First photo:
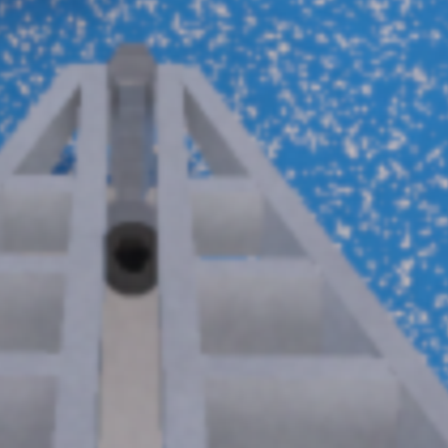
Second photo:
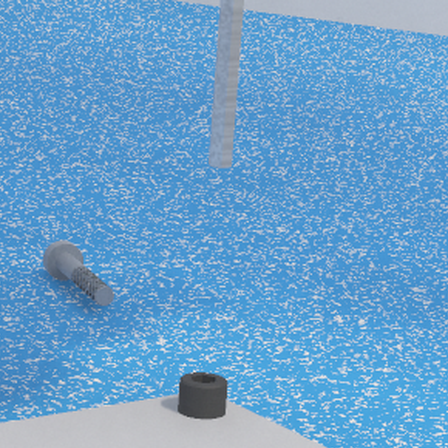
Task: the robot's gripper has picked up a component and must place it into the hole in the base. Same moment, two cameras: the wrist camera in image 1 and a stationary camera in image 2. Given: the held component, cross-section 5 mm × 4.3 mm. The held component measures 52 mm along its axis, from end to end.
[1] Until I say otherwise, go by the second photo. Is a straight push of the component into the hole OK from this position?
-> Yes. It's lined up and straight, so guide it straight in.
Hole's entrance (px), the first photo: (132,254)
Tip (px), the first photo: (131,186)
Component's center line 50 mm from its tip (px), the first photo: (132,69)
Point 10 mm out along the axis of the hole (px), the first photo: (132,240)
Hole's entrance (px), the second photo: (203,379)
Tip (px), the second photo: (219,166)
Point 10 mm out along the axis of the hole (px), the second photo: (207,332)
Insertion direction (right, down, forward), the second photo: [-0.10, 0.95, 0.29]
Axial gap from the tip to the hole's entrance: 0.045 m
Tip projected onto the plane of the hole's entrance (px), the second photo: (204,379)
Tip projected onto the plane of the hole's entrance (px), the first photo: (132,256)
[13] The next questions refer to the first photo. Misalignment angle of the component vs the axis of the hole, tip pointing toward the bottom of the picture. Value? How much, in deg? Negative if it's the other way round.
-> 0
